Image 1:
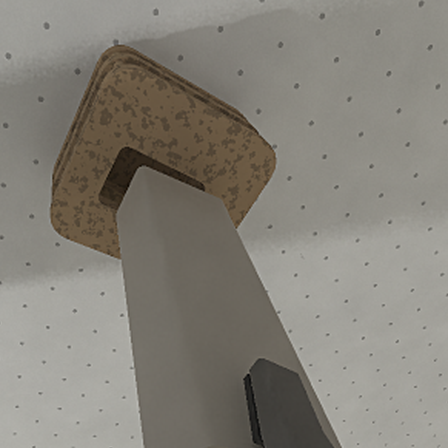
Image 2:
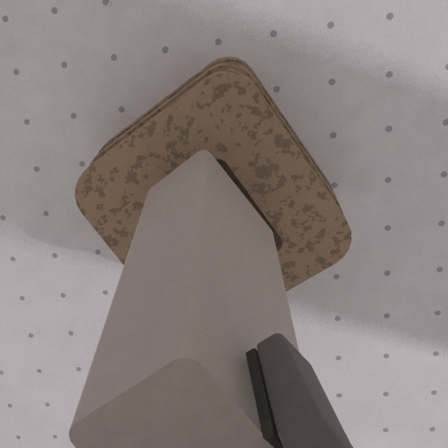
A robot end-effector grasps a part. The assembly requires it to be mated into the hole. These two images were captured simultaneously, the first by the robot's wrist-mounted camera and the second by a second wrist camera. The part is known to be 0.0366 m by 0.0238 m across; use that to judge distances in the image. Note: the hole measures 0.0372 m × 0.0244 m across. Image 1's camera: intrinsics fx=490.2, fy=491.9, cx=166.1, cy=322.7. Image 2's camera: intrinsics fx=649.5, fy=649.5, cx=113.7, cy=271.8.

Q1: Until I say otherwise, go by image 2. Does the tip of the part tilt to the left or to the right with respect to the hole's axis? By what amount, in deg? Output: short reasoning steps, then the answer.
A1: Tip at (210, 214)
50 mm back along its center line: (208, 281)
If it were straight, that would be at (203, 283)
The difference has a component of 4.8 px to the right
At about 4.14 px/mm, that's 4.8 / 4.14 = 1.2 mm
Its tail end leans asin(1.2 / 50) = 1° that way, so its tip points to the left
So: left, 1°
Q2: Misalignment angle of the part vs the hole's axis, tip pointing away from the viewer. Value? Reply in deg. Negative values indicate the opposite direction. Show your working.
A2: If it were straight, the part would be seen about 20° from end-on
It's seen about 19° from end-on
Its tail end leans 20 - 19 = 1° toward the viewer, so its tip points away from the viewer
So: +1
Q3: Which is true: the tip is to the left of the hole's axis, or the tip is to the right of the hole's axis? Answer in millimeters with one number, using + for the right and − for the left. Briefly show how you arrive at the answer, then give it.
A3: Tip at (210, 214), hole at (222, 222)
Gap along the axis ≈ 8.4 mm
Pushed straight in, it lands at (211, 206)
Its miss has a component of 12.3 px to the left
Scale that way ≈ 3.11 px/mm
Offset = 12.3 / 3.11 = 4.0 mm
So: -4.0
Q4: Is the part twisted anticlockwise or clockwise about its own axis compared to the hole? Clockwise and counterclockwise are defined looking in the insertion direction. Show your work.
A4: Across its tip, its midline runs from (180, 236) to (241, 192)
Matched to the hole, that would run from (179, 235) to (242, 193)
So it's rolled about 2° anticlockwise
So: anticlockwise
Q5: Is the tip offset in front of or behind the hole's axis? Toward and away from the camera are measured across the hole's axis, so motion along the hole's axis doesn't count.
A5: in front
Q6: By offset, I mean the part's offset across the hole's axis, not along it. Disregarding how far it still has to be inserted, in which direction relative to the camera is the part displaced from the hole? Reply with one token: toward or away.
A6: toward
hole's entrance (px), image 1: (152, 193)
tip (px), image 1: (169, 210)
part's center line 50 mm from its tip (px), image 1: (192, 287)
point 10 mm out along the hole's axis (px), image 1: (155, 204)
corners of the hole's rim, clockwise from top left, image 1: (122, 143), (208, 185), (177, 236), (95, 201)
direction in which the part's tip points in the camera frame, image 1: [-0.14, -0.64, 0.75]
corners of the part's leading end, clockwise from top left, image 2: (144, 193), (204, 145), (276, 236), (215, 278)
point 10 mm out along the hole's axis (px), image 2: (221, 233)
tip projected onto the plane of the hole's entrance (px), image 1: (166, 200)
